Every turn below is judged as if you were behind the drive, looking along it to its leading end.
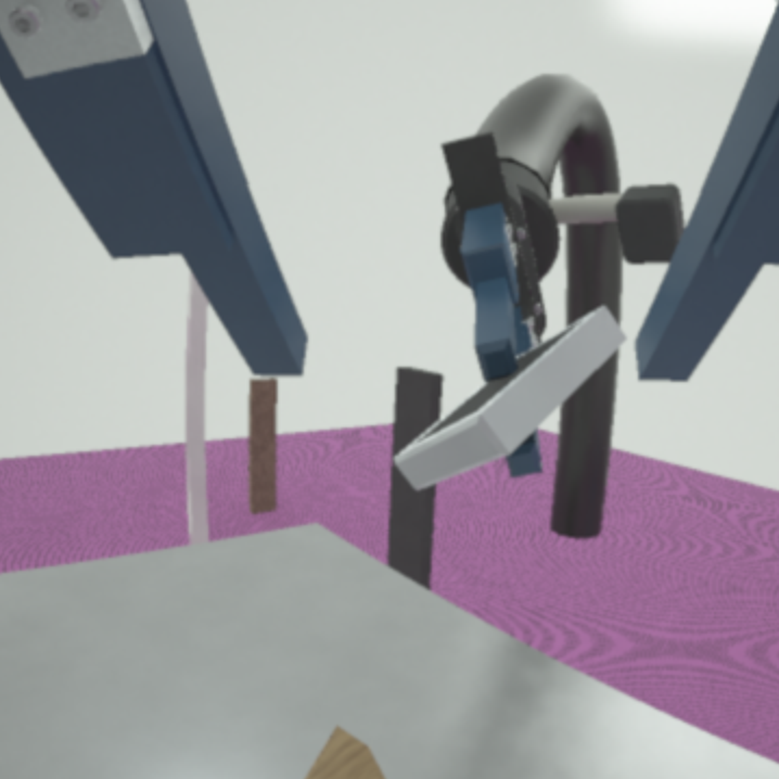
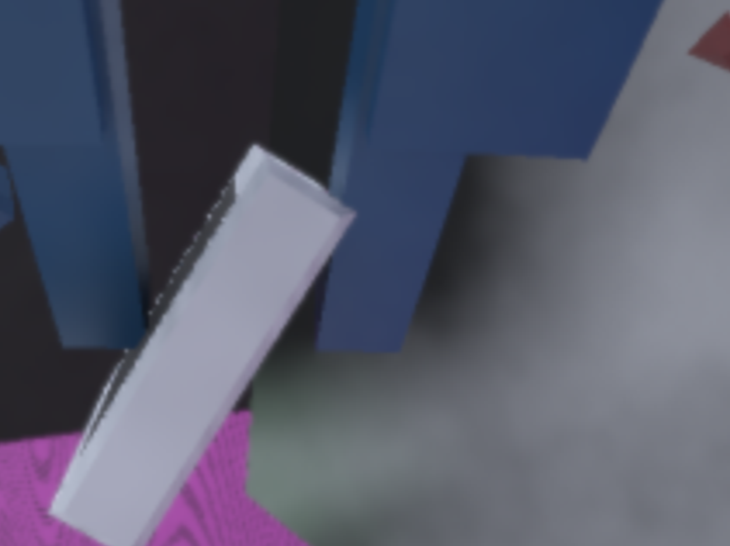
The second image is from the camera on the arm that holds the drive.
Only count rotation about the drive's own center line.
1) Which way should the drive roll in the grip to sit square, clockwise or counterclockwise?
counterclockwise
